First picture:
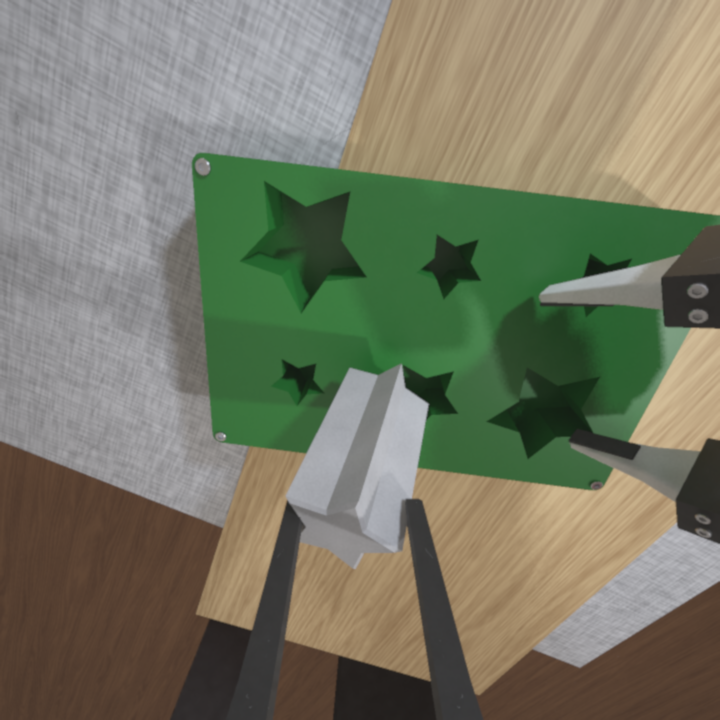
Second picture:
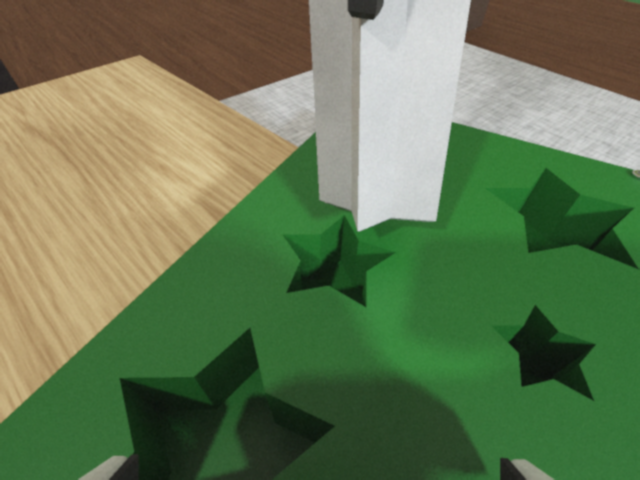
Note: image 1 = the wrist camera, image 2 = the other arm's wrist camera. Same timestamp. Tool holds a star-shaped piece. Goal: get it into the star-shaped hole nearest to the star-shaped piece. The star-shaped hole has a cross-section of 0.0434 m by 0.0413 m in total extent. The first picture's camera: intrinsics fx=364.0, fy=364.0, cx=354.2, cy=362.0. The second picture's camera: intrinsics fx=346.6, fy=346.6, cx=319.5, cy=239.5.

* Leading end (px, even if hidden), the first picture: x=384, y=393
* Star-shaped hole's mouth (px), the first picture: x=421, y=397
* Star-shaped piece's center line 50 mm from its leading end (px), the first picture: x=358, y=471
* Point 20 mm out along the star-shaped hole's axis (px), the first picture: x=425, y=419
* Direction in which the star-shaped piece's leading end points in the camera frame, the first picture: [0.27, -0.55, 0.79]
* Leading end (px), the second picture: x=379, y=204
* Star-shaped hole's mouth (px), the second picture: x=334, y=257
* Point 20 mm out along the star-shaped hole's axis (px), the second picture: x=337, y=218
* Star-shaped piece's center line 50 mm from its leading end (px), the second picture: x=387, y=49
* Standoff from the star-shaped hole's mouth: 12 mm
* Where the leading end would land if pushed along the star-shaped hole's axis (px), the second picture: x=375, y=227
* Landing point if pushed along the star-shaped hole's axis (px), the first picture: x=384, y=382
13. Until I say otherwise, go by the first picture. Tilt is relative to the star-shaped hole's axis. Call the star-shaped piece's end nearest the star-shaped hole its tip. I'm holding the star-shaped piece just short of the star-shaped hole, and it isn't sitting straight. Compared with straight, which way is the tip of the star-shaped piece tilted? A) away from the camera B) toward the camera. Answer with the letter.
B
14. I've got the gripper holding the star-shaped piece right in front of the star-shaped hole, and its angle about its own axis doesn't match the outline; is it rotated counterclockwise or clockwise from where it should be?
It's rotated 21° counterclockwise from where it should be.
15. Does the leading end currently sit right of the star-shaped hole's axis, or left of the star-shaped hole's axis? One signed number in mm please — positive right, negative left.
-19
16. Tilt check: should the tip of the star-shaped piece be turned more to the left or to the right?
left
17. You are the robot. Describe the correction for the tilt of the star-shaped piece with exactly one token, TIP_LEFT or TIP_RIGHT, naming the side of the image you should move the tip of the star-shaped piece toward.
TIP_LEFT
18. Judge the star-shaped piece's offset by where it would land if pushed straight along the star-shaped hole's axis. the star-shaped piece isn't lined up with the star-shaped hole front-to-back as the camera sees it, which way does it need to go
back, away from the camera
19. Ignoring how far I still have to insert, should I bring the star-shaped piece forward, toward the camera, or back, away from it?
I should bring it back.
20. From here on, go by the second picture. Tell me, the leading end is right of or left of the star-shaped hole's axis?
Right
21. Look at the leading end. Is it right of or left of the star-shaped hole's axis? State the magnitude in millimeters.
Right, 14 mm
